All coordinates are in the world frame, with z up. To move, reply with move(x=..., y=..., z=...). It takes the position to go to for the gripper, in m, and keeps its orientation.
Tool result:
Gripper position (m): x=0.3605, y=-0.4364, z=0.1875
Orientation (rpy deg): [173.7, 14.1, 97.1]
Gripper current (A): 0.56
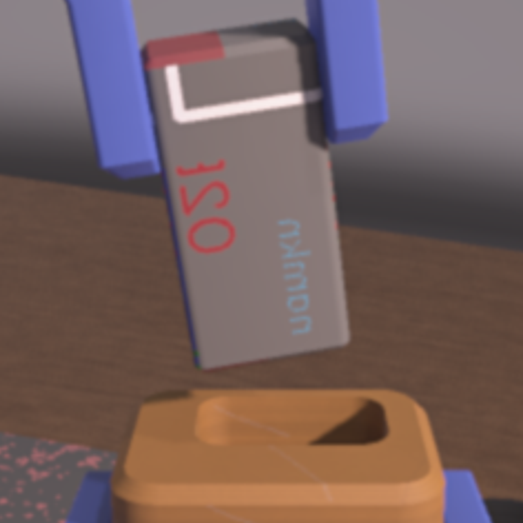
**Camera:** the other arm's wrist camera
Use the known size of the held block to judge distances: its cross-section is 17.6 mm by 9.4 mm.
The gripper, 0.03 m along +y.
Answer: move(x=0.3605, y=-0.4064, z=0.1875)
